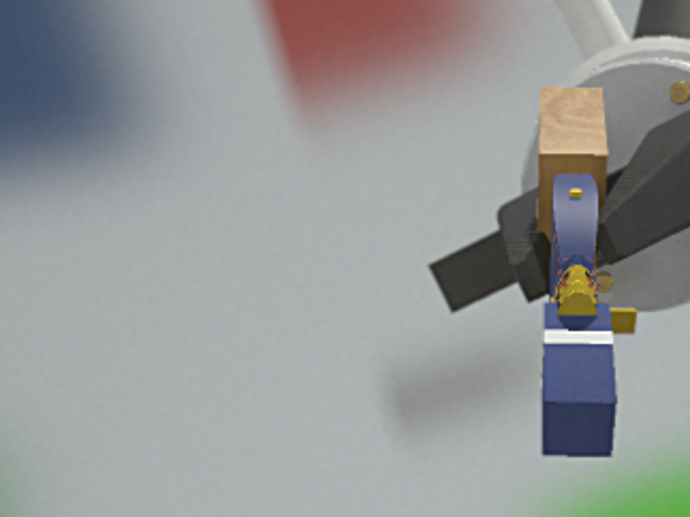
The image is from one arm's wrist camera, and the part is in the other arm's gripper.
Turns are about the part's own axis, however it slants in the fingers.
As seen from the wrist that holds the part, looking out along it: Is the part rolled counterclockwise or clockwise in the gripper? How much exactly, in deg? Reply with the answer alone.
Counterclockwise, 30°
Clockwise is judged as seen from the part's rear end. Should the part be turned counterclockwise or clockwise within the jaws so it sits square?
Clockwise
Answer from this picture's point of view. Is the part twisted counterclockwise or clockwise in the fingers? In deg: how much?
Clockwise, 30°
